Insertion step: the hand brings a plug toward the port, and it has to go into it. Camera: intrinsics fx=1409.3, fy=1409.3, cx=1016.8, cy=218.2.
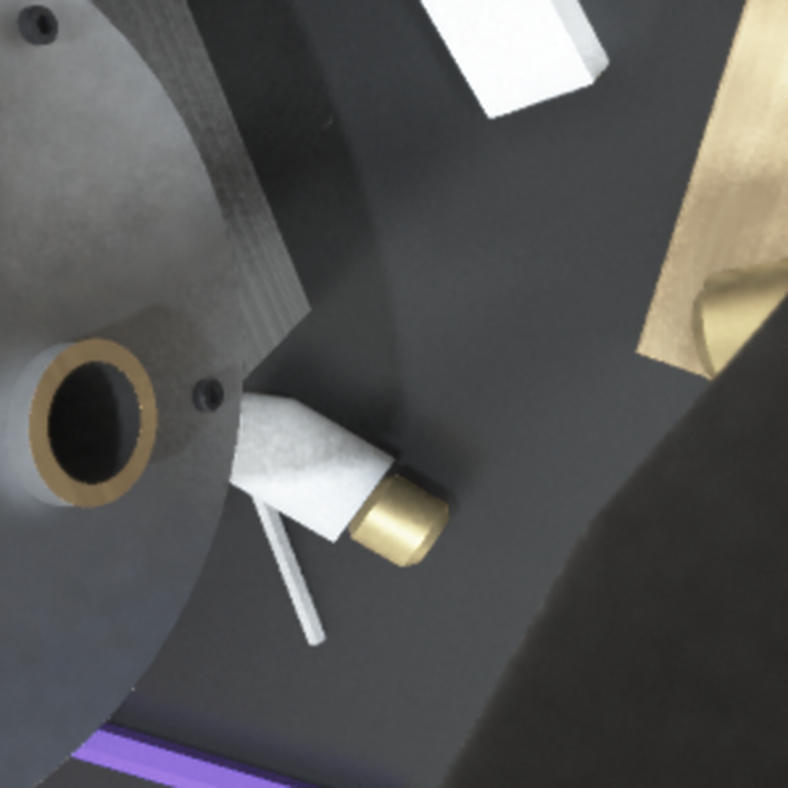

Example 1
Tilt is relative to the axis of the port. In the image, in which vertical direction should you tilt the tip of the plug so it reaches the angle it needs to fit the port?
Up
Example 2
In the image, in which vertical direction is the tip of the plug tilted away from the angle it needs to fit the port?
Down
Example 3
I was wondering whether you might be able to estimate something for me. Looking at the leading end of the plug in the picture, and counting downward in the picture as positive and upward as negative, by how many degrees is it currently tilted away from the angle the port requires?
+7°
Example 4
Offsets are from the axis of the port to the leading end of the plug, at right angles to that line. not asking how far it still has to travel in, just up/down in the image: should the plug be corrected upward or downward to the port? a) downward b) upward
a
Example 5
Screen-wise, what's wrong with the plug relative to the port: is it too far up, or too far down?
It's too far up on the screen.
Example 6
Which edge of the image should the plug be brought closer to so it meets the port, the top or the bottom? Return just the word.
bottom
